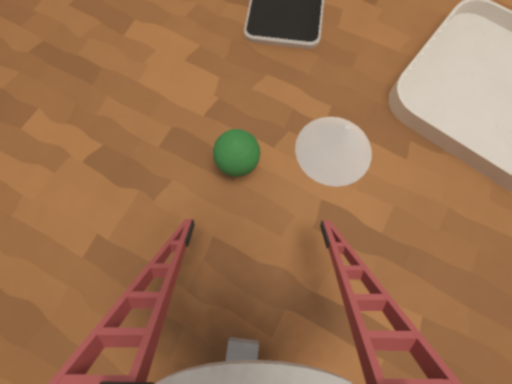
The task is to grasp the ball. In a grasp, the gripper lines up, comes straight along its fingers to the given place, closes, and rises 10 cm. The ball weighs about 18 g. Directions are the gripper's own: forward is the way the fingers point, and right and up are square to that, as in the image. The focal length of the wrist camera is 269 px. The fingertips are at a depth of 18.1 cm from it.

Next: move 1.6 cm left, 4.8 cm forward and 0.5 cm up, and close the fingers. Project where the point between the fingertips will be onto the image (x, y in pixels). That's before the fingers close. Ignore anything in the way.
(238, 179)

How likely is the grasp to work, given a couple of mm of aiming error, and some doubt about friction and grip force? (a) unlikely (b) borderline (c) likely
a

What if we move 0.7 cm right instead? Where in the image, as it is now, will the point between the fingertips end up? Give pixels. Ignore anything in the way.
(267, 222)

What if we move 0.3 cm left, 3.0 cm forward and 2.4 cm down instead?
(253, 222)
